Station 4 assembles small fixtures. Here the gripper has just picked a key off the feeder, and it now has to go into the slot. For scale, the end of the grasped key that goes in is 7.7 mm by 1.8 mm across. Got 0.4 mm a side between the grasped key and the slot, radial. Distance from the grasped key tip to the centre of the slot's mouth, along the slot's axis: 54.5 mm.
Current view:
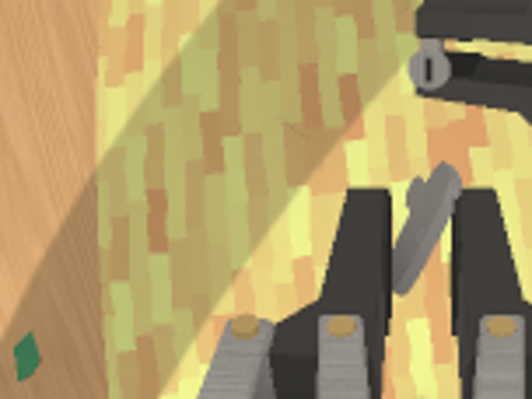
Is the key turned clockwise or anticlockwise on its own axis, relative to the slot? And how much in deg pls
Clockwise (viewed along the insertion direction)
Unclear from this view: probably between 35 degrees clockwise and 2 degrees anticlockwise. A closer look or another angle would help.

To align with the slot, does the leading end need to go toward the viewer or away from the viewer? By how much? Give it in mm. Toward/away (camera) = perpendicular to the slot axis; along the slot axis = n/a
10.8 mm toward

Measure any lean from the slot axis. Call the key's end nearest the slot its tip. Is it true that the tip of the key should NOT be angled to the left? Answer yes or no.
yes

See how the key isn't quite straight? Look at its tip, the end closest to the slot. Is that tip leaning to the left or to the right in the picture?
Left

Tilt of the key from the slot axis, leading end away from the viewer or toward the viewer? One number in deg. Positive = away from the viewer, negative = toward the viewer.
19

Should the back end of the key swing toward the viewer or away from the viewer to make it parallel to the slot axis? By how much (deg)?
19 degrees away

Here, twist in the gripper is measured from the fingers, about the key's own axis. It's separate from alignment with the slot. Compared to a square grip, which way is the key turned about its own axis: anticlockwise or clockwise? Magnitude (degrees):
Can't tell exactly from this view: probably between 42 degrees clockwise and 6 degrees clockwise. I'd look again from closer, or from another side.
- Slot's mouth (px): [428, 69]
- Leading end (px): [412, 187]
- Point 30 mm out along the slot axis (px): [422, 109]
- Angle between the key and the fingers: 18 degrees
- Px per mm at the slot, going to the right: 3.2
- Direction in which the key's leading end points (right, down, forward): [-0.09, -0.26, 0.96]
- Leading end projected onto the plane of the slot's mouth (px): [426, 100]
